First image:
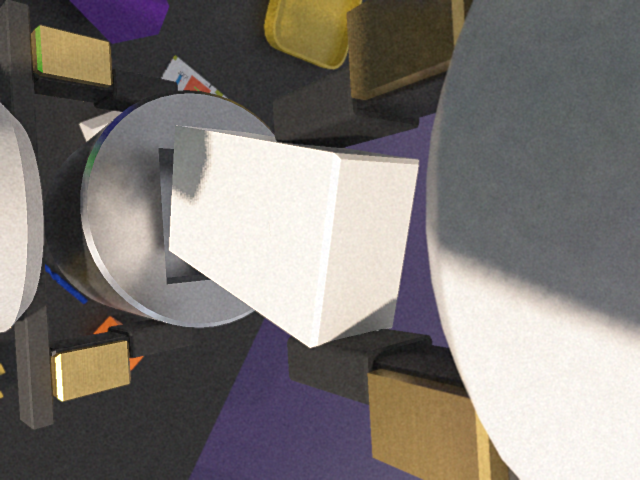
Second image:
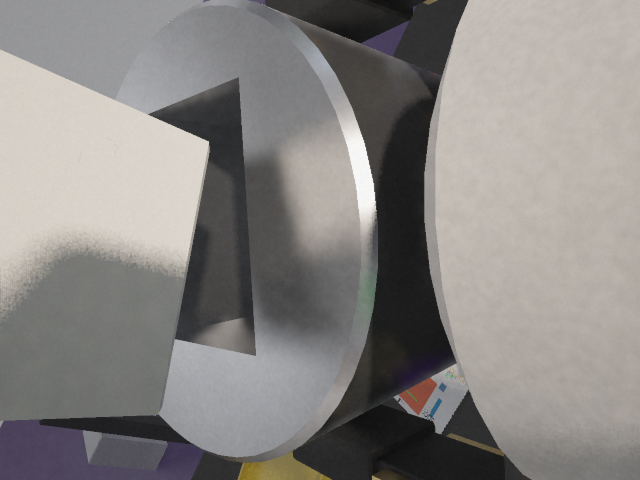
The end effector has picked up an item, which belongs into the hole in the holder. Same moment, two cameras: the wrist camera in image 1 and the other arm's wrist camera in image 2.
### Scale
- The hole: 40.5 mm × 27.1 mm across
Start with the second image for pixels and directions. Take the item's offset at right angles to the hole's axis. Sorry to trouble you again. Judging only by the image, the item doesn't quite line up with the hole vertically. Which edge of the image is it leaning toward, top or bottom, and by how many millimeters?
Bottom, 6.9 mm

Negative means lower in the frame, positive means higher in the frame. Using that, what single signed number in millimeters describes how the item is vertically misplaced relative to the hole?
-6.9 mm

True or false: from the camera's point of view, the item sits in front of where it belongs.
True

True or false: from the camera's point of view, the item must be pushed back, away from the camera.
True

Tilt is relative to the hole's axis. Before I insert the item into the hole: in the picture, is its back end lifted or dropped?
Lifted

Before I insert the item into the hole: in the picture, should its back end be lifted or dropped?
Dropped
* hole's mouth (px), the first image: (205, 215)
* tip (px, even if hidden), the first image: (206, 189)
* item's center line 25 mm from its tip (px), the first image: (250, 206)
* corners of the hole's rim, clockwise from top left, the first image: (158, 147), (239, 153), (247, 275), (166, 284)
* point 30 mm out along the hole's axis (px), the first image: (253, 207)
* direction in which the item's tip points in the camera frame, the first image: [-0.61, -0.25, 0.75]
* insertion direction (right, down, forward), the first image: [-0.61, 0.03, 0.79]
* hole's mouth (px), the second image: (194, 222)
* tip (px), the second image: (149, 271)
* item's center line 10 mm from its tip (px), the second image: (77, 257)
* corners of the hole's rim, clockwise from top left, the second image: (145, 115), (238, 77), (256, 356), (160, 336)
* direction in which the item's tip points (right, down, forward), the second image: [0.67, 0.22, 0.71]
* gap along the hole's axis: 10.6 mm
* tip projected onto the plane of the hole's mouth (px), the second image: (211, 264)
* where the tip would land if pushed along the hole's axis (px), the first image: (191, 193)
